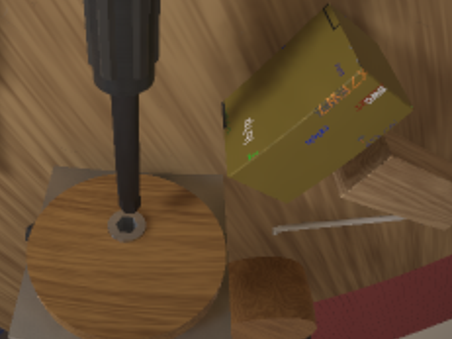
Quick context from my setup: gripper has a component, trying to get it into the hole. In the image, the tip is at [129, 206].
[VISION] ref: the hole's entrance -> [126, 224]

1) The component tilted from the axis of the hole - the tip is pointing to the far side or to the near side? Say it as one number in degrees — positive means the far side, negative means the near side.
0
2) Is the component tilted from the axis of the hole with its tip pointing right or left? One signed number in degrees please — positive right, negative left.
-1
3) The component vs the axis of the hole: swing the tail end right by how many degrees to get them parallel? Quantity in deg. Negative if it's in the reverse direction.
-1
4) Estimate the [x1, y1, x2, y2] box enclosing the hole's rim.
[116, 216, 137, 232]
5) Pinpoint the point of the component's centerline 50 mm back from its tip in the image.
[126, 132]
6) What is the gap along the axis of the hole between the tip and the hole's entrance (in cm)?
1.33 cm
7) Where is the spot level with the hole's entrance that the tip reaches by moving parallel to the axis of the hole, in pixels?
[130, 221]
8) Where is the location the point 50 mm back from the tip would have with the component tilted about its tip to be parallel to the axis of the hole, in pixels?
[124, 132]
